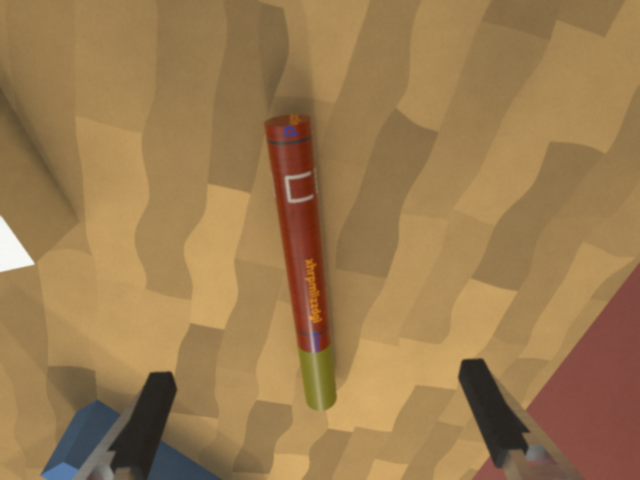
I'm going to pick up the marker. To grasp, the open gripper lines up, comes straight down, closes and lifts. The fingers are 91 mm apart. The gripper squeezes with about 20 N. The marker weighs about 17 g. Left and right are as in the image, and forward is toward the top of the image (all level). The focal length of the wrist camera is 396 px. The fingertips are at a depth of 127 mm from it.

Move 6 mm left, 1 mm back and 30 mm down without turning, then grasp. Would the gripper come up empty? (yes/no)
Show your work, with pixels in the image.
Open fingertips: [183, 319] and [418, 309]
Their height above the table: 25 mm
Way in: clear.
Between the pads: nothing. They close 9 mm short of it.
Answer: yes
